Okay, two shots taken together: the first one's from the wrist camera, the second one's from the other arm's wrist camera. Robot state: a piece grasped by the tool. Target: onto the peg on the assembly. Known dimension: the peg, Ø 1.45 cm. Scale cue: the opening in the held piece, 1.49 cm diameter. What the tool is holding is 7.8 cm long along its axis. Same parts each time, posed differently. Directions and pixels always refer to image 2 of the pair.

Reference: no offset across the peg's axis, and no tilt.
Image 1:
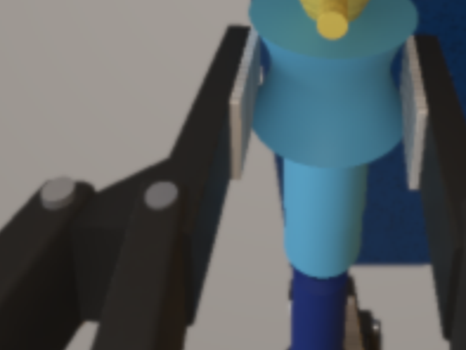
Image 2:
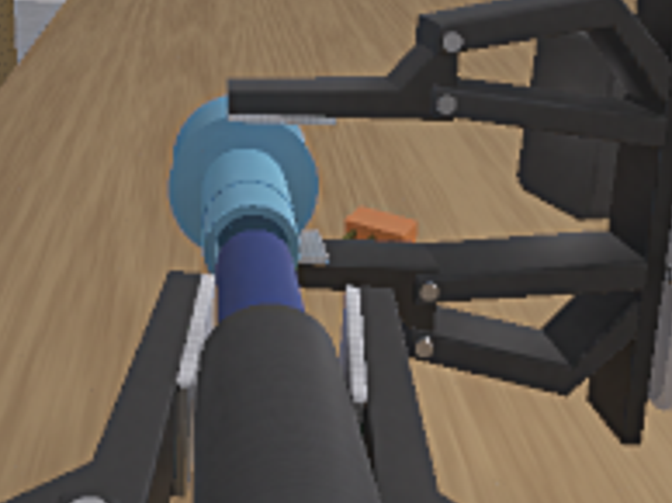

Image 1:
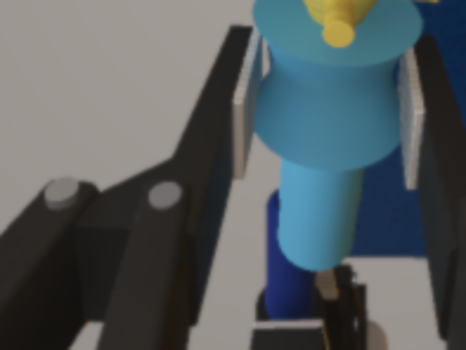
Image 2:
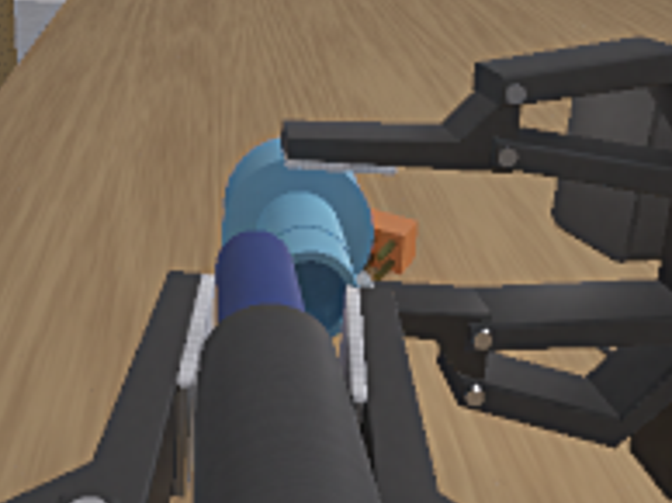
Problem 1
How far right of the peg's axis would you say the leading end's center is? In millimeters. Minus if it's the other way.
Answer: 9.2
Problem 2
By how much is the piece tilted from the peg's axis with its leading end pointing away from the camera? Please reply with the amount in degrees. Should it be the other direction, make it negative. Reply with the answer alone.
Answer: -3
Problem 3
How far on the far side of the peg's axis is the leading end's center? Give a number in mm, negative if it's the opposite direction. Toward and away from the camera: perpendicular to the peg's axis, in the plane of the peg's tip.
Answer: 9.7
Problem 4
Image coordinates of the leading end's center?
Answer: [309, 297]
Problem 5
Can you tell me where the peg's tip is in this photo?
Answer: [253, 262]
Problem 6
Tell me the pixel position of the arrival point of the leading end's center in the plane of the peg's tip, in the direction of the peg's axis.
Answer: [310, 299]
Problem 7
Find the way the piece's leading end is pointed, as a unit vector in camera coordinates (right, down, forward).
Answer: [0.05, 0.13, -0.99]

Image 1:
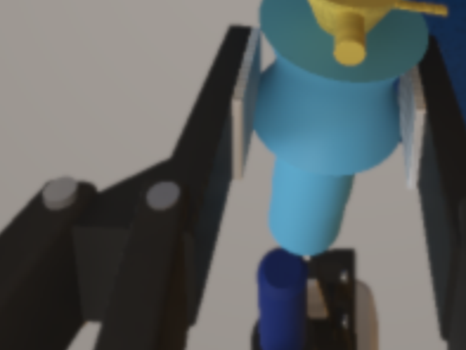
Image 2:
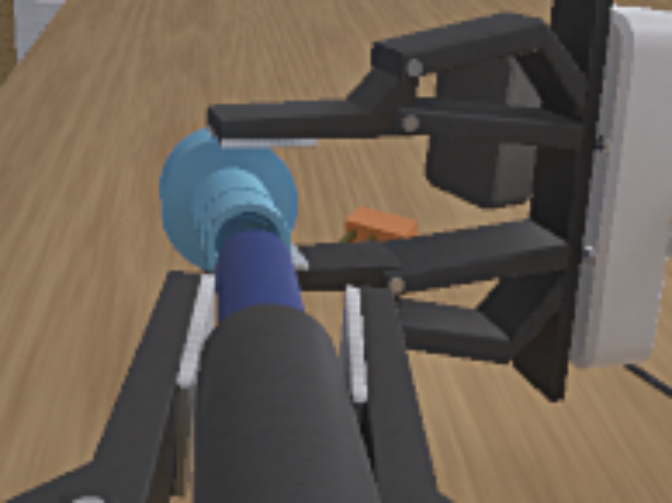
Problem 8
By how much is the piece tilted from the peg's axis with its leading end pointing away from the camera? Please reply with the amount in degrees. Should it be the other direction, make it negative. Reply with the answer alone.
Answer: -6
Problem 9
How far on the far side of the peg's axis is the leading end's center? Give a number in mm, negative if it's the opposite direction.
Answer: 5.9
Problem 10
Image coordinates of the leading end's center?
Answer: [248, 245]
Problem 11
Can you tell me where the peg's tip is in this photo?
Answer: [253, 262]
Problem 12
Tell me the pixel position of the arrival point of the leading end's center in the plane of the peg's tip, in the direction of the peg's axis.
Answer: [253, 292]
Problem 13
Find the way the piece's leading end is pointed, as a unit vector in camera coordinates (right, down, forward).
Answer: [0.16, 0.06, -0.98]

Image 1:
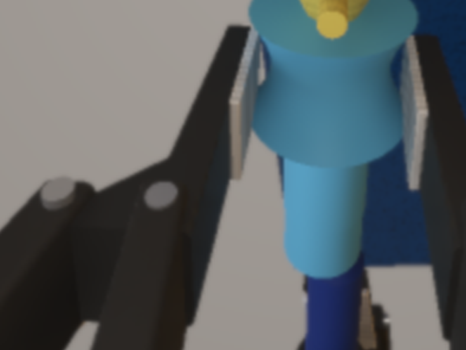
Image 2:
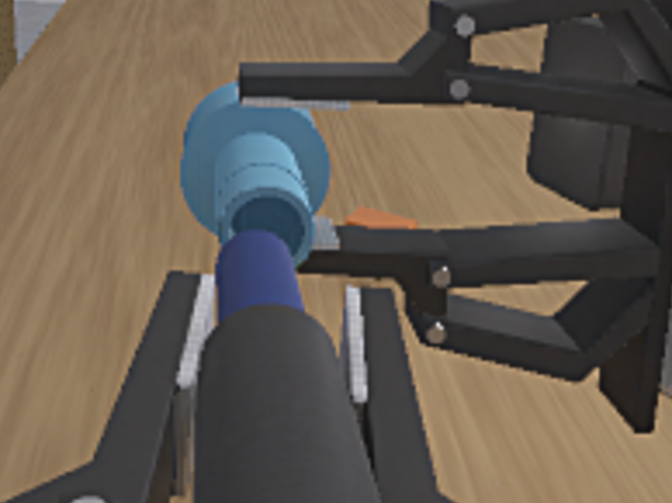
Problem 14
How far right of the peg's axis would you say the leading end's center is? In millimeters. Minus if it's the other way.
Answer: 3.4
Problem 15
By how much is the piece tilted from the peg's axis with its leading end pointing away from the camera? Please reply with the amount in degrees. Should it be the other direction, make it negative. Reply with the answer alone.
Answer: 0
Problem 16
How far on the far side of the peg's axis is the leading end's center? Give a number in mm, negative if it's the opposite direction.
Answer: -3.3
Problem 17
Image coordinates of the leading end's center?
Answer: [266, 232]
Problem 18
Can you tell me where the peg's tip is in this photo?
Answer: [253, 262]
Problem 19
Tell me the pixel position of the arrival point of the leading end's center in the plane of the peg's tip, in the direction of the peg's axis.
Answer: [268, 243]
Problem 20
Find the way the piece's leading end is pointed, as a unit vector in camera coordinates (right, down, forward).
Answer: [0.09, 0.17, -0.98]
